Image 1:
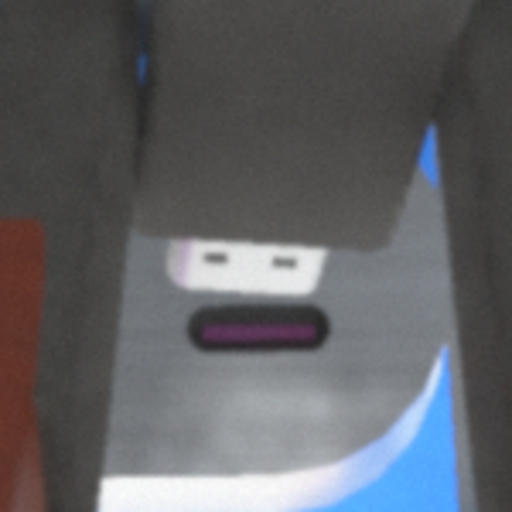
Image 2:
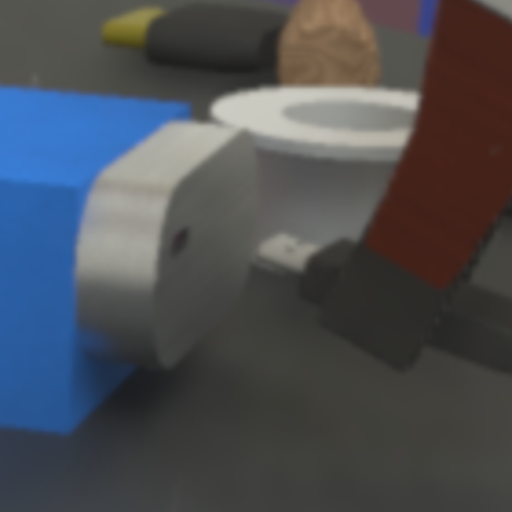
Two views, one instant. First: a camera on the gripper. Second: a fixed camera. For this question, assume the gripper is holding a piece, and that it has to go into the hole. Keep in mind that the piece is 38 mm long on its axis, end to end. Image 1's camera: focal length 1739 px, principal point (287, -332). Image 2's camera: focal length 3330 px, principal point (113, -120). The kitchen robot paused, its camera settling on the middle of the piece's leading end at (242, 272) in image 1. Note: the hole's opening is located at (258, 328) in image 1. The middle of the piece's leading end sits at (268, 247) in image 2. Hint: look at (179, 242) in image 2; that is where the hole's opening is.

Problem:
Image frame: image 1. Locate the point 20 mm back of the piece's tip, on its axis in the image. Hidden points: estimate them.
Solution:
(296, 46)
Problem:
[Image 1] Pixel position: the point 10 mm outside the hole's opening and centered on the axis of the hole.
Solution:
(256, 272)
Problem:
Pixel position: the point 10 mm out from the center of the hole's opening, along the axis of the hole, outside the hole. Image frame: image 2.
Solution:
(258, 250)
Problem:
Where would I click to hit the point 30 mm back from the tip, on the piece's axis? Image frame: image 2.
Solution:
(493, 330)
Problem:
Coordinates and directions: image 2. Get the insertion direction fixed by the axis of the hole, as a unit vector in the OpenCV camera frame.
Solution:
[-0.96, -0.07, 0.27]
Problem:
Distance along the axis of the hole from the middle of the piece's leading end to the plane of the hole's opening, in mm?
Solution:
11.0 mm
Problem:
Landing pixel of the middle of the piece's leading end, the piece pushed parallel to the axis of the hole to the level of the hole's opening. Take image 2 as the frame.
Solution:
(181, 238)
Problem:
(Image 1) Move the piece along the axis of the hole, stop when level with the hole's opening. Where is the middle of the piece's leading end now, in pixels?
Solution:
(246, 334)
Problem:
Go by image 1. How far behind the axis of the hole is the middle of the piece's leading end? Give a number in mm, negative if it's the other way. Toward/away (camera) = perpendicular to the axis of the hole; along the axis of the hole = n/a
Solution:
-0.3
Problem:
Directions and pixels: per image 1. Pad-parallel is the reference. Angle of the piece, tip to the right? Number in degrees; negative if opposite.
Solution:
-8.2
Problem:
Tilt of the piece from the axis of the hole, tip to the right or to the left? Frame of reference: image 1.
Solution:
left
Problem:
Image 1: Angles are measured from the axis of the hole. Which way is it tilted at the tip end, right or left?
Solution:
left
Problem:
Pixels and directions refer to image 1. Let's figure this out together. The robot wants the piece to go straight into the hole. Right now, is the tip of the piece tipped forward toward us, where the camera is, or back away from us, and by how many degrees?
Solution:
Forward toward us, 11.6 degrees.
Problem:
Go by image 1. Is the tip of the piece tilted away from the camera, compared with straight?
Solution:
No
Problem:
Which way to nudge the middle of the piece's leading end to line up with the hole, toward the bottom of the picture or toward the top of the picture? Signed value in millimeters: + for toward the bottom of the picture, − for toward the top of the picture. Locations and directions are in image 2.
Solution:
0.5
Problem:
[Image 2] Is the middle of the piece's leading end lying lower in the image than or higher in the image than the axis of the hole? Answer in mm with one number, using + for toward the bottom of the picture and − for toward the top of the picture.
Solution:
-0.5
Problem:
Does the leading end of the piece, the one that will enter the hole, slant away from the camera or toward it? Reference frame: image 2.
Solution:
away
